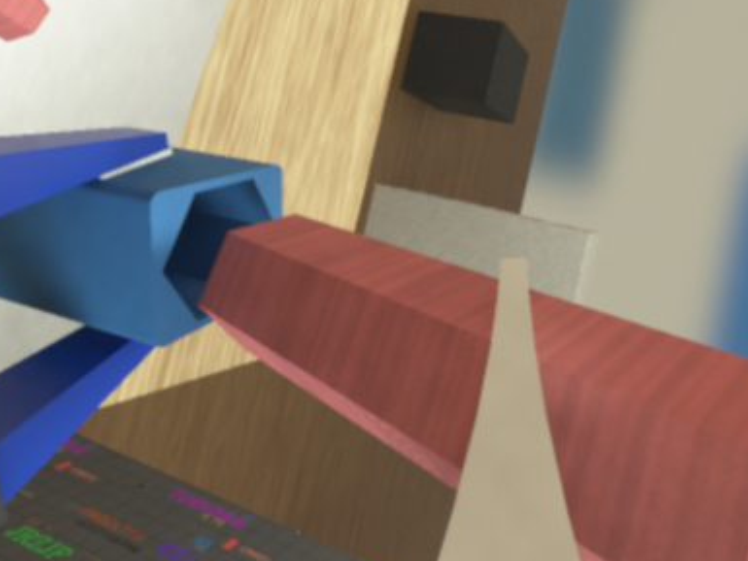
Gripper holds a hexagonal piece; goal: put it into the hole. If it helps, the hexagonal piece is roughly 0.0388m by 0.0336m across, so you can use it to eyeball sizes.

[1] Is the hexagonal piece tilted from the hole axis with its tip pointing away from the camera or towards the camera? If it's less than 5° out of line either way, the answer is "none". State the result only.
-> Away
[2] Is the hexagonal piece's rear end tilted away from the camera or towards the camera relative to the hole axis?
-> Towards
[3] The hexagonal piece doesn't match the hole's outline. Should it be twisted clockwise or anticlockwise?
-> clockwise
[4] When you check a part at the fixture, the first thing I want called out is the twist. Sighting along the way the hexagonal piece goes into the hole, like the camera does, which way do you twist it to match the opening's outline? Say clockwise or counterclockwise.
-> clockwise
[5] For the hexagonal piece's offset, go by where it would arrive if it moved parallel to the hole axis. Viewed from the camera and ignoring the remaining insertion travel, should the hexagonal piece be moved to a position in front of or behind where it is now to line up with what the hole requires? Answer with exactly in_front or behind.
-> in_front
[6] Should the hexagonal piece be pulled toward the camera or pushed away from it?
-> pulled
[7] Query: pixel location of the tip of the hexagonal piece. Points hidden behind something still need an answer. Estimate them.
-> x=267, y=278
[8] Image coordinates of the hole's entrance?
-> x=226, y=247
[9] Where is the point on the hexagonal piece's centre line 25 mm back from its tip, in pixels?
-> x=318, y=302
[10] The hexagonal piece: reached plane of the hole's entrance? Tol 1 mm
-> No
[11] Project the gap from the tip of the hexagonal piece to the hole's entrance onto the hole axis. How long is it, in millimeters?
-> 13.9 mm
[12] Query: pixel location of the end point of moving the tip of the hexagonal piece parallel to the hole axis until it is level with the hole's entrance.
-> x=228, y=269
